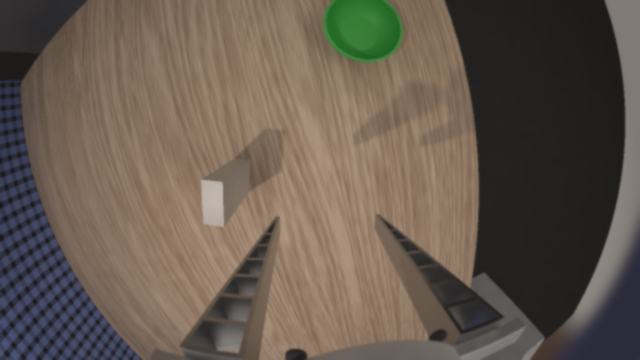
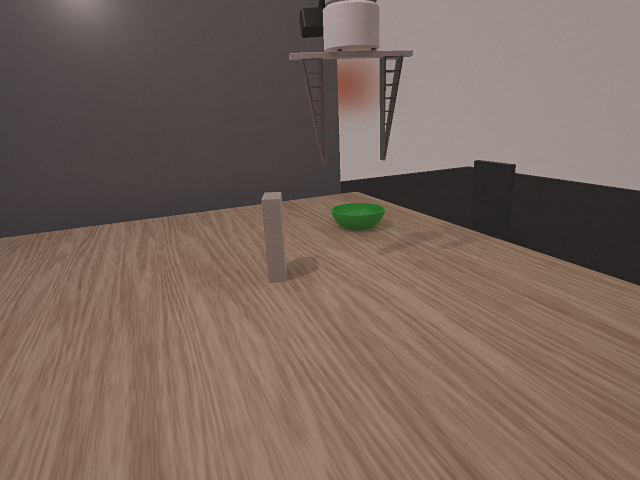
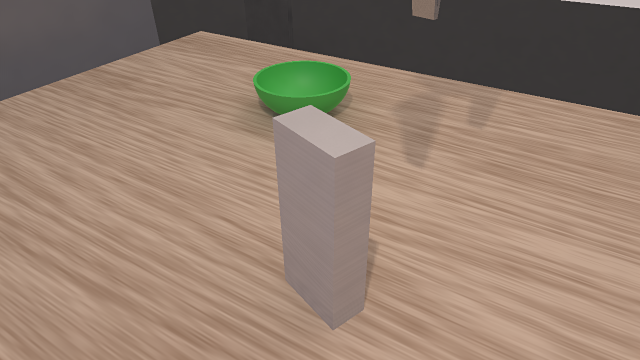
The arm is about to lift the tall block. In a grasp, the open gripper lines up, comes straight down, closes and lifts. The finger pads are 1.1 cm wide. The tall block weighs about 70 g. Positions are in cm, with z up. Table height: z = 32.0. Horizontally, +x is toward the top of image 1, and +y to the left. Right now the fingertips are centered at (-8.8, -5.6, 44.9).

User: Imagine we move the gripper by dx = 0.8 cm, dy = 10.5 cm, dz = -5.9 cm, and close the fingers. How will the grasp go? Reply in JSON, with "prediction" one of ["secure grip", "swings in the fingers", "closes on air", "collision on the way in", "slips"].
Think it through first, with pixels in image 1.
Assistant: Open fingertips: (182, 187) and (243, 187)
Their height above the table: 7.0 cm
Way in: clear.
The fingers overlap it by 2.7 cm from their tips.
Width at the pads: 2.4 cm
Once gripped, the pads press on it head-on.
Weight: about 70 g
Center of mass: (229, 187), 0.6 cm horizontally from the middle of where it's gripped
The pads can hold that.
Answer: {"prediction": "secure grip"}
